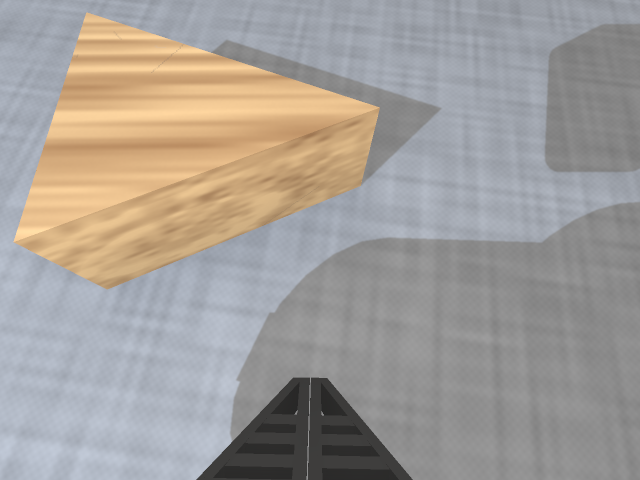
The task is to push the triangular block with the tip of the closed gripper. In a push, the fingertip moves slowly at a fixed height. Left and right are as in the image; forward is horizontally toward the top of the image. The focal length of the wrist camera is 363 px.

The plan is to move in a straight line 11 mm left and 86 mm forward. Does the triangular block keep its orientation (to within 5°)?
No.

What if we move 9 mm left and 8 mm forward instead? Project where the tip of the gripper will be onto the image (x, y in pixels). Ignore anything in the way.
[269, 349]
